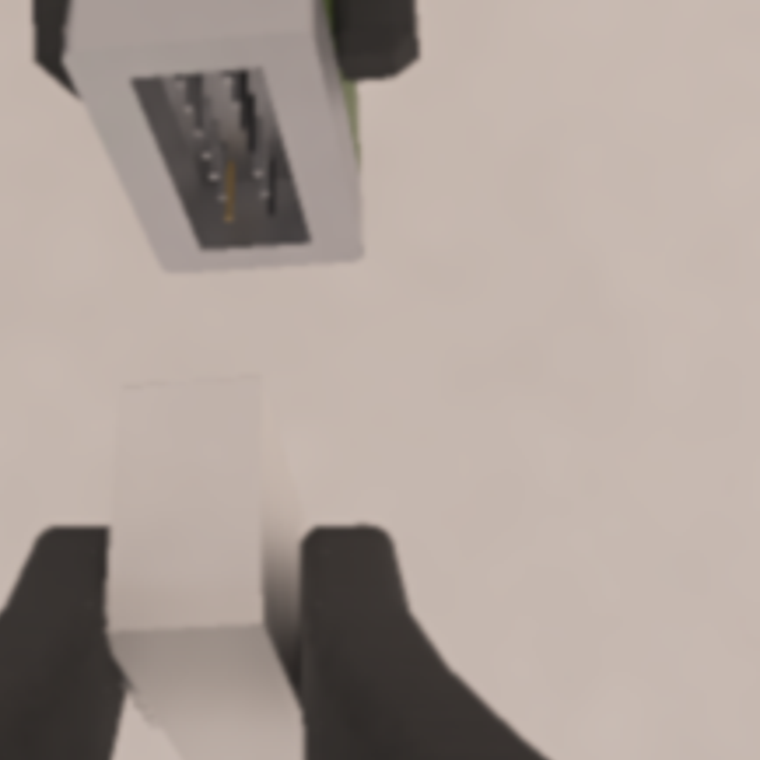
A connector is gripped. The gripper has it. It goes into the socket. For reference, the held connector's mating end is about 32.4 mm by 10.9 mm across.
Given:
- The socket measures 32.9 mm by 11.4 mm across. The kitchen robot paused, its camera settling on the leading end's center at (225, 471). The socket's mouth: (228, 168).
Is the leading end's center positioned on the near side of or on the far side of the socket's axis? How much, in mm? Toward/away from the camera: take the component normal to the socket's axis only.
0.2 mm to the near side

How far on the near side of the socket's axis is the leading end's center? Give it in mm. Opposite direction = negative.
0.2

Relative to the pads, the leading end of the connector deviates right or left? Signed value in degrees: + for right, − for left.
0

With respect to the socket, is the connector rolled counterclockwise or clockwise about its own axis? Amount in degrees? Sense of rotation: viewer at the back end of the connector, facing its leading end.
0°

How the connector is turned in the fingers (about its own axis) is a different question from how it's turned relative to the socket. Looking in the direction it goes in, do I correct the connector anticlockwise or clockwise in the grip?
clockwise

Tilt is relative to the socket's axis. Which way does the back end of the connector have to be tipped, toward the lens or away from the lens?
Away from the lens

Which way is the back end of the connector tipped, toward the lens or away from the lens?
Toward the lens

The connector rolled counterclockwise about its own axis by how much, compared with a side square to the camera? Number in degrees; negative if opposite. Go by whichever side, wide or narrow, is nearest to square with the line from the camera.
10
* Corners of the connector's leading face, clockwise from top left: (118, 384), (260, 373), (315, 544), (197, 551)
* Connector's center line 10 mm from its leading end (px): (224, 587)
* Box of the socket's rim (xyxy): [128, 66, 312, 251]
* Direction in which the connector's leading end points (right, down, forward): [0.01, -0.80, 0.60]
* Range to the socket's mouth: 15.2 cm
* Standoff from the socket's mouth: 29.1 mm
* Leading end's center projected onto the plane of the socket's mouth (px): (229, 167)
